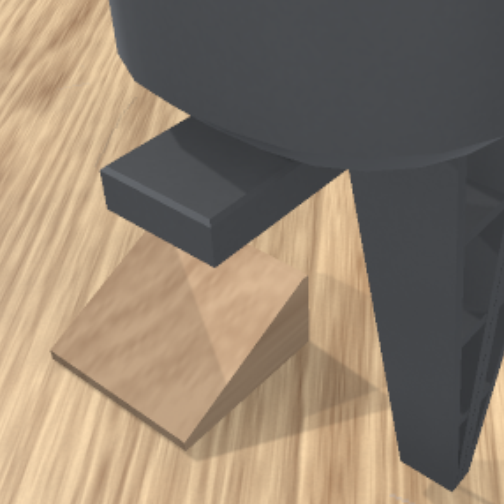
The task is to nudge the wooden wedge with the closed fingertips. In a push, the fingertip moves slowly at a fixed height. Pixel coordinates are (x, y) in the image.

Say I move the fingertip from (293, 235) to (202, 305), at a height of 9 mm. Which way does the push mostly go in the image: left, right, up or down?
left

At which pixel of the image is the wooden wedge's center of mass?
(194, 314)

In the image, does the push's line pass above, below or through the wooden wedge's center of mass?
Through it

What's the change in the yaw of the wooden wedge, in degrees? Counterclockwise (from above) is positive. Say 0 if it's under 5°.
0
